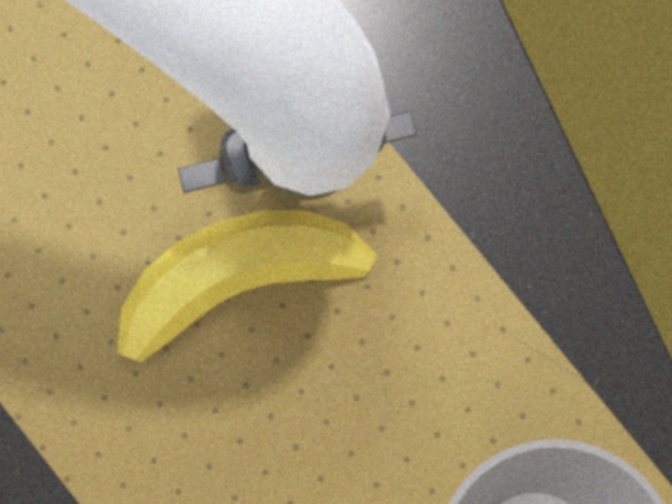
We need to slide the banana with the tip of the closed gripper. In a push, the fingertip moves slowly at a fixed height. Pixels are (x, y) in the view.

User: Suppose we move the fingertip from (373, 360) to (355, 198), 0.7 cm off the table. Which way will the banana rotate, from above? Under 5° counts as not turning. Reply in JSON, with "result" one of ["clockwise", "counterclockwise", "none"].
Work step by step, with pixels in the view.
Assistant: In the view, it goes mostly up.
The center of mass is at (235, 268).
The push's line passes right of the center of mass.
Pushing up, right of the center of mass, turns it counterclockwise.
Answer: {"result": "counterclockwise"}
